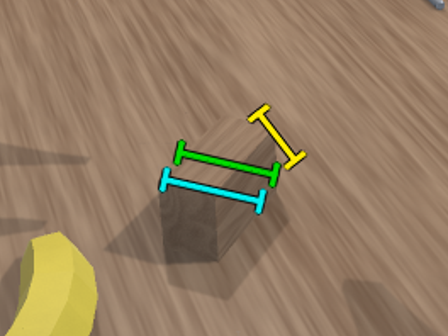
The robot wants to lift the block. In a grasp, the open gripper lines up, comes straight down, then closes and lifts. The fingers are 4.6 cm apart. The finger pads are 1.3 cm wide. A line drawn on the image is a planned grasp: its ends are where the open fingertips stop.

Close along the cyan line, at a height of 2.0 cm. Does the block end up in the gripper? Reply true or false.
true
